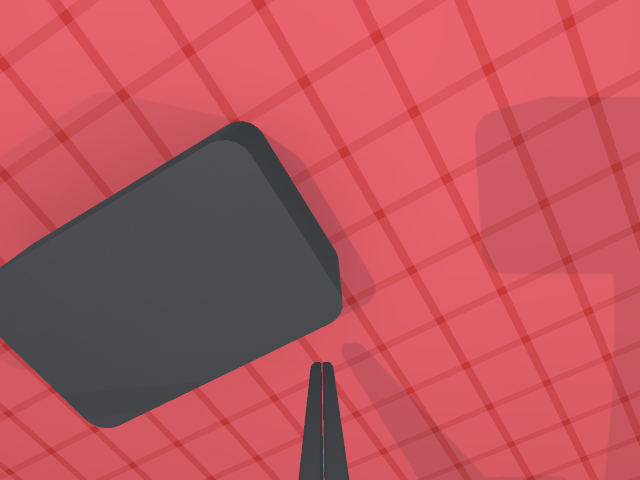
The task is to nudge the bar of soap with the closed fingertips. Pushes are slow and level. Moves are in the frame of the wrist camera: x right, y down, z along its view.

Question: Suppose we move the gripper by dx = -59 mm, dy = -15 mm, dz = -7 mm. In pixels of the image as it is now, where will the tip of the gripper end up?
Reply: [107, 318]

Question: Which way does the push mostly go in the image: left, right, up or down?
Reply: left

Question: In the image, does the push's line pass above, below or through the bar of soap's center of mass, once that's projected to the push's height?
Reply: Below it

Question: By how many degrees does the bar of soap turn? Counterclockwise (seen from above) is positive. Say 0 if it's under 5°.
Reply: -24

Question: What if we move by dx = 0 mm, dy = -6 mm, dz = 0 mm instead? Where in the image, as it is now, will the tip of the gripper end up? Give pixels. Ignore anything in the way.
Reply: [321, 347]

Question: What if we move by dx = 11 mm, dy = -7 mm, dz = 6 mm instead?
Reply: [356, 336]

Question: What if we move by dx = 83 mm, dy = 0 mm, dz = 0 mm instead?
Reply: [605, 366]

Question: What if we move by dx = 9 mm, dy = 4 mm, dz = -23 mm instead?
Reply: [360, 406]
